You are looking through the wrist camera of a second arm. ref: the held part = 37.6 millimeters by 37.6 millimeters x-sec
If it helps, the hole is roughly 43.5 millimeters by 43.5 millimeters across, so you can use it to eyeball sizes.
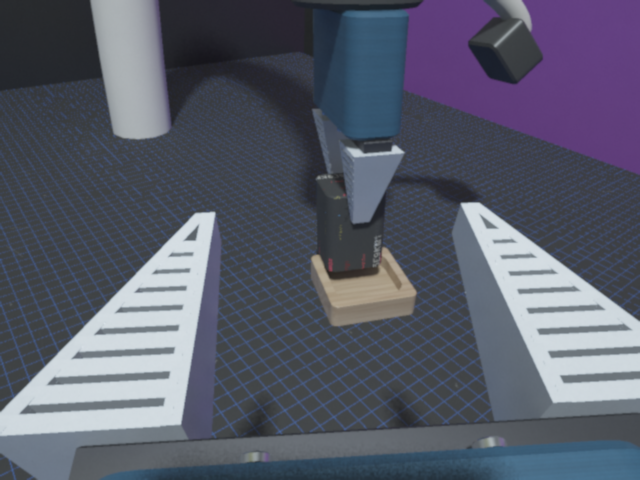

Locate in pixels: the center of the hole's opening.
(361, 274)
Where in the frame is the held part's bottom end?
(348, 255)
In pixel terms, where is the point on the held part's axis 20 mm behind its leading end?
(348, 228)
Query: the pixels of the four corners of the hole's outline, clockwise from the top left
(320, 259), (381, 251), (406, 290), (339, 300)
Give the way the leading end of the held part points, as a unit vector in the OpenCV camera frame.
[0.00, 0.88, 0.48]
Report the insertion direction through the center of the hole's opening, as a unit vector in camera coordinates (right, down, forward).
[-0.04, 0.84, 0.54]
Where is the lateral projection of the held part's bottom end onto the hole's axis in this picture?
(362, 272)
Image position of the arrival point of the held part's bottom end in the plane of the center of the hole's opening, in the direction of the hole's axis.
(348, 257)
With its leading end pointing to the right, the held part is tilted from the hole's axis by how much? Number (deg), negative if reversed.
3
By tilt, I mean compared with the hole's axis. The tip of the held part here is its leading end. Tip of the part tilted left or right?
Right
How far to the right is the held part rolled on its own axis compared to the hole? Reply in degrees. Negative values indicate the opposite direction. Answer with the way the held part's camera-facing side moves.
-2
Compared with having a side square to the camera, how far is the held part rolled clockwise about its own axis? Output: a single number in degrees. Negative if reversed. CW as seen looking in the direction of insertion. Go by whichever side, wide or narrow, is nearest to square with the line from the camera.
-17
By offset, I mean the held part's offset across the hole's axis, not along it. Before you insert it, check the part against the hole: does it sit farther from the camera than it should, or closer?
Farther
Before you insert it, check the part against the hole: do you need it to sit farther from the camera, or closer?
Closer
